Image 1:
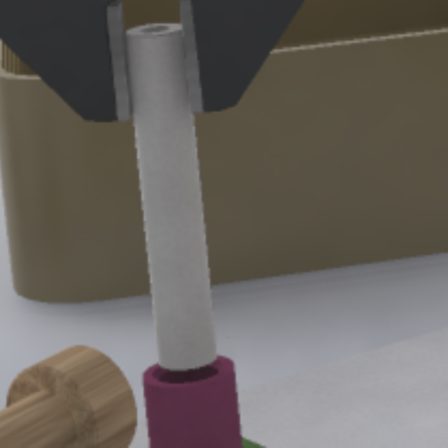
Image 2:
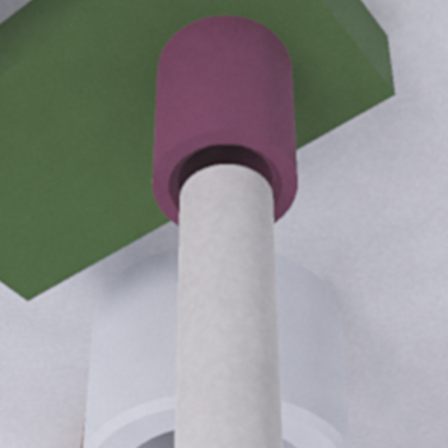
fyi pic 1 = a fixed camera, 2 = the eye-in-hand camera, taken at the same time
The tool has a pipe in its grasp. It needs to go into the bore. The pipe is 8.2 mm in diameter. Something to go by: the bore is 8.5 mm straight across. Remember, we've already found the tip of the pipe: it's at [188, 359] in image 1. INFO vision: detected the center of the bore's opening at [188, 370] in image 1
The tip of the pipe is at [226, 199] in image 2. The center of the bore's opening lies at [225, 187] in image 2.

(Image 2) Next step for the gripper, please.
It's lined up and straight, so guide it straight in.
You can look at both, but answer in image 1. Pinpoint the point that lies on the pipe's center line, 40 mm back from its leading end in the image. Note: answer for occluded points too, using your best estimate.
[160, 82]
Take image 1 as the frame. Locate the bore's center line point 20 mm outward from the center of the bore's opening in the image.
[174, 233]
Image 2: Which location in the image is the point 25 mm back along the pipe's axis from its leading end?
[228, 437]
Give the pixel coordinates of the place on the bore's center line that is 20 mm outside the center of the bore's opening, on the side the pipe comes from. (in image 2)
[226, 367]
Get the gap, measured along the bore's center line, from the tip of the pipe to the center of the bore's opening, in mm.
1.6 mm
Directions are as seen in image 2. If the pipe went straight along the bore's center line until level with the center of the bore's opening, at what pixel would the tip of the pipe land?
[226, 186]
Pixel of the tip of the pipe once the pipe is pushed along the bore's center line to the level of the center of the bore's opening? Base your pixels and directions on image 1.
[189, 370]
